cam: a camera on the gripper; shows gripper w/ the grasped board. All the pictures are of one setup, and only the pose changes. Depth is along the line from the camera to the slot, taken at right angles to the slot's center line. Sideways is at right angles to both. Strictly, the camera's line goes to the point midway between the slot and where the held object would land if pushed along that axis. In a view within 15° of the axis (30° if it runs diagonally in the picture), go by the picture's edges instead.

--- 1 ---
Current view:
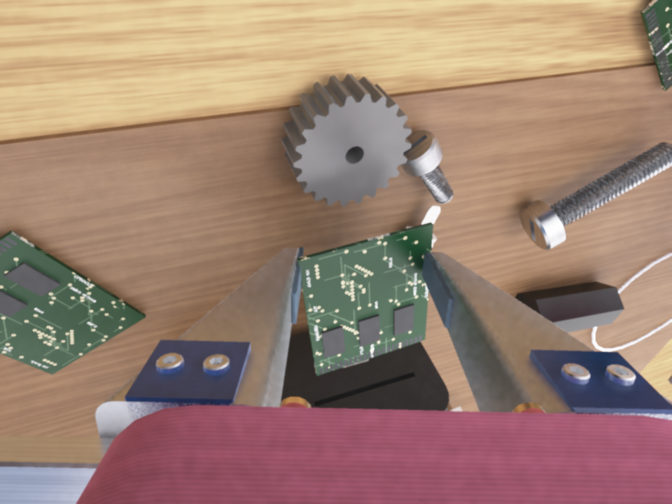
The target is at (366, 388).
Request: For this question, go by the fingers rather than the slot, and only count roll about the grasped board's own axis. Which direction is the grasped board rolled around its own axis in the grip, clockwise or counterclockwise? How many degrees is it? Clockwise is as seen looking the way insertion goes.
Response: counterclockwise, 19°

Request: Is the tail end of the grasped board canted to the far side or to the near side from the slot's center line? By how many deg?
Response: far side, 4°

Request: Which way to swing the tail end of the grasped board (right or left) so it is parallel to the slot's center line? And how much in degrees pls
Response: right, 7°

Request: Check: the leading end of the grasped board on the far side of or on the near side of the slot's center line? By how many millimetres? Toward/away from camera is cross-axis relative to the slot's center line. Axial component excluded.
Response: near side, 0.3 mm

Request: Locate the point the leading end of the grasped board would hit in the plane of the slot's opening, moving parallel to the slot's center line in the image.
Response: (366, 389)

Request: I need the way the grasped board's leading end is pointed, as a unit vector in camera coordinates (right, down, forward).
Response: [0.08, 0.78, 0.62]

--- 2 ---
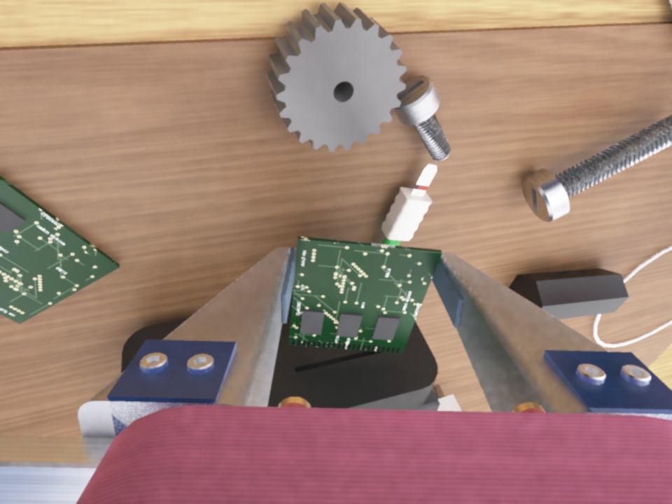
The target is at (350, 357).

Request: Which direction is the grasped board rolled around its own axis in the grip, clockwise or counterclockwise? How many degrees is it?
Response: 0°

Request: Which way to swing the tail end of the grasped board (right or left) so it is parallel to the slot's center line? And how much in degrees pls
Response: left, 3°

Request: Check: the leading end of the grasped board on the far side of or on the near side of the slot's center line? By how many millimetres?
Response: far side, 0.1 mm

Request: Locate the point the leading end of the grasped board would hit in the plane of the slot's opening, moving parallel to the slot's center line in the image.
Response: (344, 356)

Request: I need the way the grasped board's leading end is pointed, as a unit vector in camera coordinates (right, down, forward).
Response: [-0.12, 0.72, 0.69]

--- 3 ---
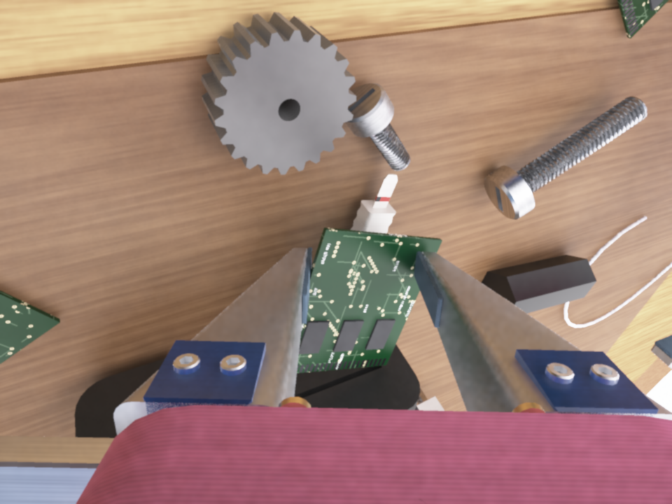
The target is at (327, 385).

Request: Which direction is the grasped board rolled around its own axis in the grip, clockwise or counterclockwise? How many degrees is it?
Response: counterclockwise, 25°

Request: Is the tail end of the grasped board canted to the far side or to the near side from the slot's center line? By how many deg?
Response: far side, 18°

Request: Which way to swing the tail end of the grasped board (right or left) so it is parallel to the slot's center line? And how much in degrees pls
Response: left, 14°

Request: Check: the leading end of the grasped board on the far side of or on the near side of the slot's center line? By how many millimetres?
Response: far side, 1.7 mm

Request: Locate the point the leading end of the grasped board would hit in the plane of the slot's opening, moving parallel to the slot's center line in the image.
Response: (334, 382)

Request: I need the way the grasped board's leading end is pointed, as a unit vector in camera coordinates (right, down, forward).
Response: [-0.29, 0.86, 0.41]

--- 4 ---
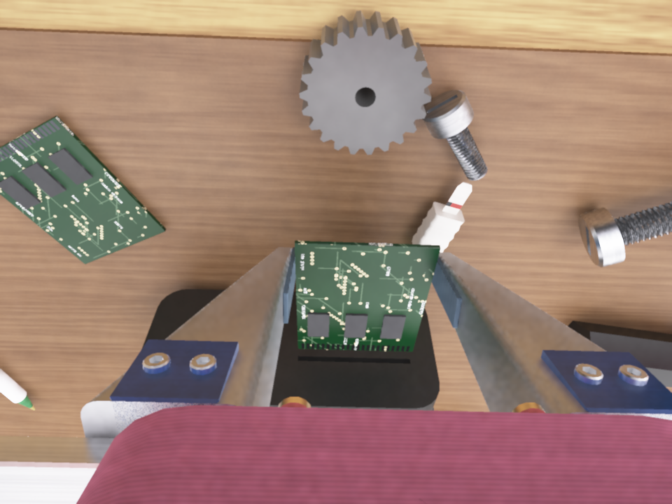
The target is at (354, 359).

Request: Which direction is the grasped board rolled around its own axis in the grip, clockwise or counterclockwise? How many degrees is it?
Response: 0°

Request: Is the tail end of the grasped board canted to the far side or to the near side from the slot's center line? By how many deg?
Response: 0°

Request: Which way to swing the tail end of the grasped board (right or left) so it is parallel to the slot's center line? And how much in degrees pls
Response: 0°

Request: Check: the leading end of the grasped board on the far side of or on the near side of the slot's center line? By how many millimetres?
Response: 0.0 mm

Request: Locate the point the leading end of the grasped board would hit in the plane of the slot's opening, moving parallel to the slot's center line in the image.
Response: (354, 359)

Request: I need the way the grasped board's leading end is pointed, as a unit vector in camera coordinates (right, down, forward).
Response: [-0.04, 0.73, 0.69]

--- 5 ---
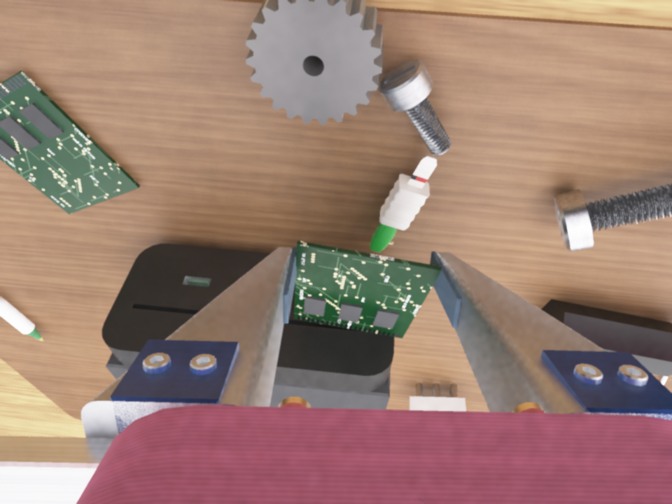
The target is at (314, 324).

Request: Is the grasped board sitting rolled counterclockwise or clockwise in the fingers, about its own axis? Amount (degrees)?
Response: clockwise, 8°

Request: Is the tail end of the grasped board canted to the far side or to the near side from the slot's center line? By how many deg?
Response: near side, 7°

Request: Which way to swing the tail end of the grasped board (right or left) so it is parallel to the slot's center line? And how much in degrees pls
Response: left, 4°

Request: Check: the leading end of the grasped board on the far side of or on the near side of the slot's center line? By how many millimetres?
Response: near side, 2.1 mm

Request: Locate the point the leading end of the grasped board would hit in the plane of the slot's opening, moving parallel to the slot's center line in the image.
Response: (348, 329)

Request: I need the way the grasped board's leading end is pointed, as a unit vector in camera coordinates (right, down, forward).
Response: [-0.09, 0.53, 0.84]

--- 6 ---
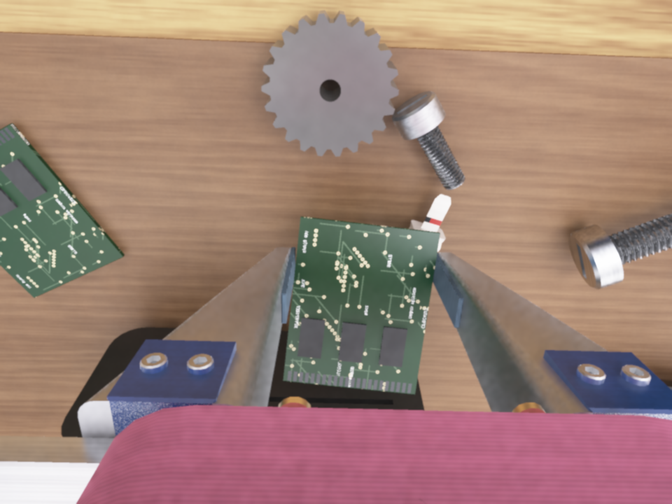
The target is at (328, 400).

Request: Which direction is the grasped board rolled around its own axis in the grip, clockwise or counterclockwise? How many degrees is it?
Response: 0°

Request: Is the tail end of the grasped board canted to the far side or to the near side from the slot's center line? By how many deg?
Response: far side, 22°

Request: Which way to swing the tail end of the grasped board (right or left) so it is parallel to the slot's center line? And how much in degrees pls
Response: left, 4°

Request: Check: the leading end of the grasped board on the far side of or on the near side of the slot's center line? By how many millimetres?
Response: near side, 0.2 mm

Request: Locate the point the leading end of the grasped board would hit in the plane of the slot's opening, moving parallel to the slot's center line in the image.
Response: (348, 402)

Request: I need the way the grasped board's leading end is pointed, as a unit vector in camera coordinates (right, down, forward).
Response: [-0.12, 0.98, 0.16]

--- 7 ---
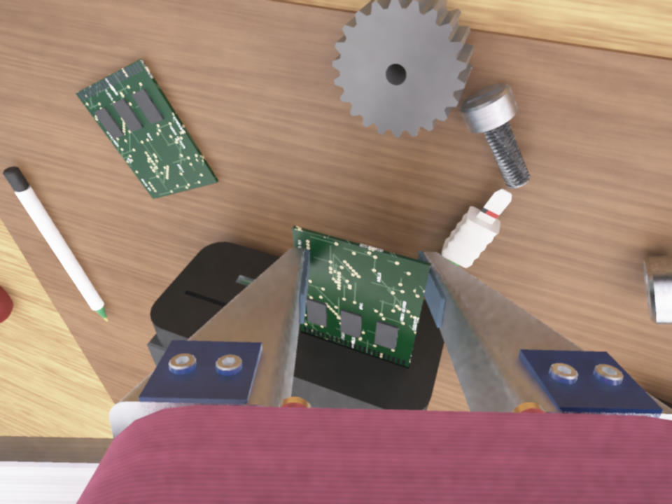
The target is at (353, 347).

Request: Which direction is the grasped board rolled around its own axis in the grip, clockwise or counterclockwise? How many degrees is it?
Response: clockwise, 22°

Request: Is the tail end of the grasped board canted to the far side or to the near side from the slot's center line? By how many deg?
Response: near side, 1°

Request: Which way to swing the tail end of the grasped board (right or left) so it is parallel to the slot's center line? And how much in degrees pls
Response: right, 2°

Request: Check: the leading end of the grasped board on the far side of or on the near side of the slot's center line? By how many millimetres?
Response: near side, 0.1 mm

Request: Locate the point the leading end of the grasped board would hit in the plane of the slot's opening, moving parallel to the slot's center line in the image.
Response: (353, 348)

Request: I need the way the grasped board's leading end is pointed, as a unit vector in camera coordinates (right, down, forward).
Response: [0.00, 0.71, 0.70]

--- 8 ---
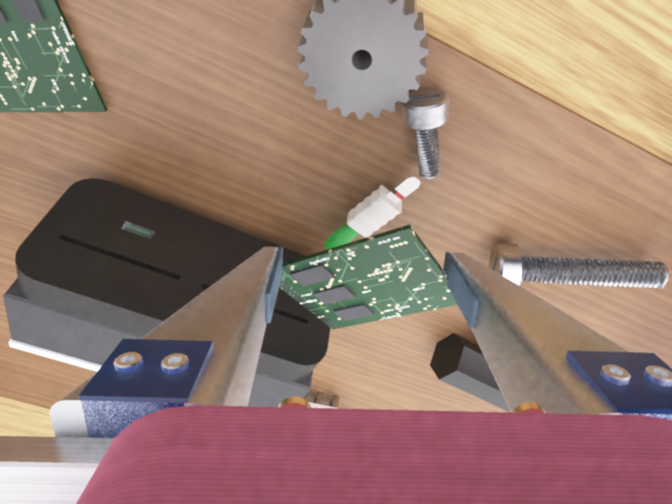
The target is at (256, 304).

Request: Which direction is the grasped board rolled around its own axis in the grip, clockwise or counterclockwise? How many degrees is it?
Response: clockwise, 9°

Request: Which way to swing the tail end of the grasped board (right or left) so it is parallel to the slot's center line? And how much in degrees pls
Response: left, 34°

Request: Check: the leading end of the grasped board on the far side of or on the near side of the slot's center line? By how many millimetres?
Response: near side, 3.6 mm

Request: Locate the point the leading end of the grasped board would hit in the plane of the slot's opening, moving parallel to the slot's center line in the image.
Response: (282, 327)

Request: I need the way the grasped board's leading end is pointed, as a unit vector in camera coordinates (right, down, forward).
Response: [-0.84, 0.25, 0.49]
